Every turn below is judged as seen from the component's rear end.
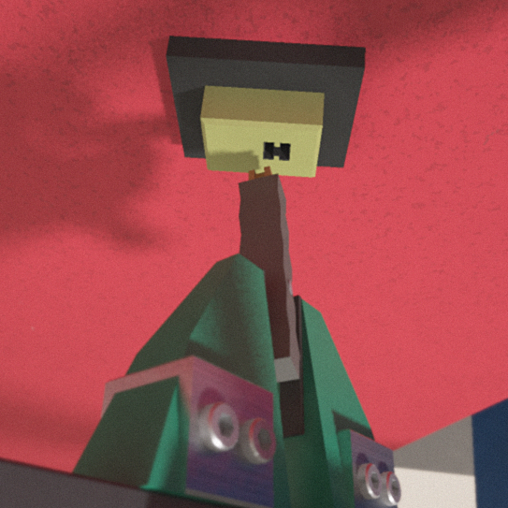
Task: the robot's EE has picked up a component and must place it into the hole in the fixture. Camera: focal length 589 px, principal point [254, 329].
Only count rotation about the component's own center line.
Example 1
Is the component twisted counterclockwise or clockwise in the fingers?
clockwise
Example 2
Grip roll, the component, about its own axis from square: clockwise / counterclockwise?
clockwise
